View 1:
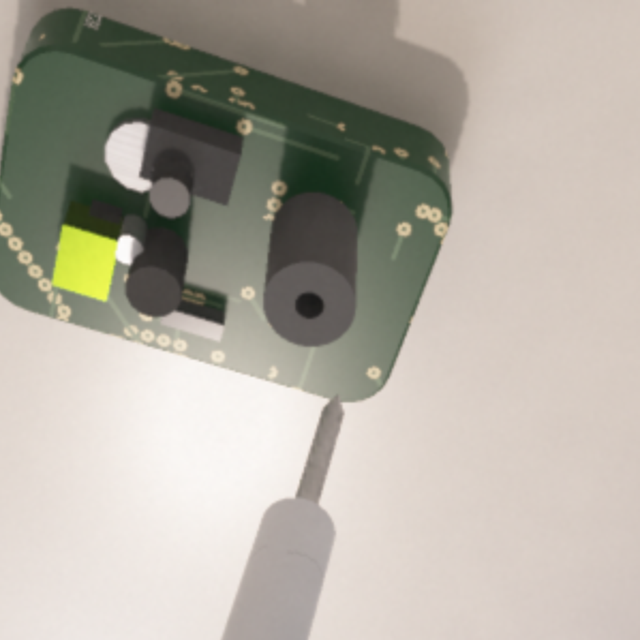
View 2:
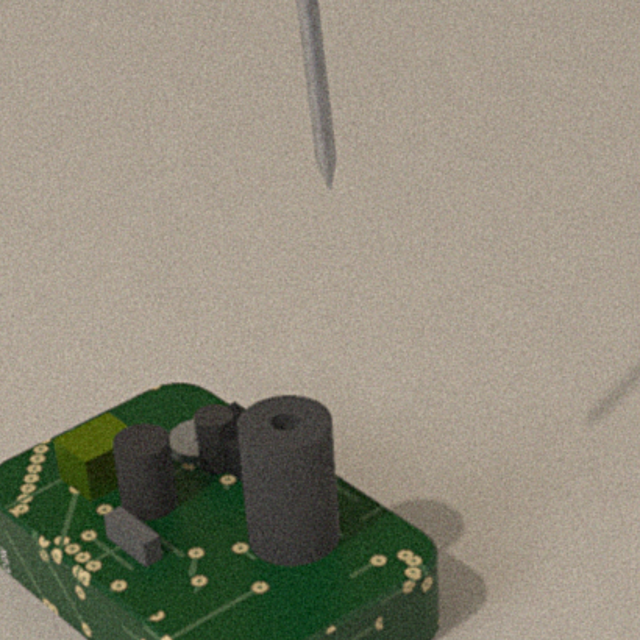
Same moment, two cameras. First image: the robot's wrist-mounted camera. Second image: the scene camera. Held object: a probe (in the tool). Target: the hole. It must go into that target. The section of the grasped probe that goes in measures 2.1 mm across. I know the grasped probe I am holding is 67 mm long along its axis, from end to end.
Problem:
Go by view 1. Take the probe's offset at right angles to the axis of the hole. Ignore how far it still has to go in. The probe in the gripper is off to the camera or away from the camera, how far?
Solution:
To the camera, 5.9 mm.

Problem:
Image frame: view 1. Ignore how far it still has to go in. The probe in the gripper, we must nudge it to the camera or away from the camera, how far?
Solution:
Away from the camera, 5.9 mm.

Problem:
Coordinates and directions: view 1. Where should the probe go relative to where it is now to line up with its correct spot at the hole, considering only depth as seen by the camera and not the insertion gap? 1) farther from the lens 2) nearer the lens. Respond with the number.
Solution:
1

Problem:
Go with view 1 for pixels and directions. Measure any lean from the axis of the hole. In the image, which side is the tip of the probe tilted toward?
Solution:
Right

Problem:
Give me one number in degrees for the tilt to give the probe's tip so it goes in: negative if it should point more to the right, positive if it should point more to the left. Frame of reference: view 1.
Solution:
+7°

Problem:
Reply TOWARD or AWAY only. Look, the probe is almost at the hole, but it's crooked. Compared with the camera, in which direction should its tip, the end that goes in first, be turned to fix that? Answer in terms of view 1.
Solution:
TOWARD

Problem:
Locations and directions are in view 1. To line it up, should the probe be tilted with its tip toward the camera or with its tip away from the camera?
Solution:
Tilt it 4° with its tip toward the camera.

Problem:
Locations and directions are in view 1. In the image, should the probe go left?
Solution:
Yes

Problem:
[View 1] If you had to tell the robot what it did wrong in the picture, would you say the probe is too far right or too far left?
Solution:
I'd say it's too far right.

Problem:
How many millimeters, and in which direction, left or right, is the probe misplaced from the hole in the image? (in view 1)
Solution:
3.4 mm, right
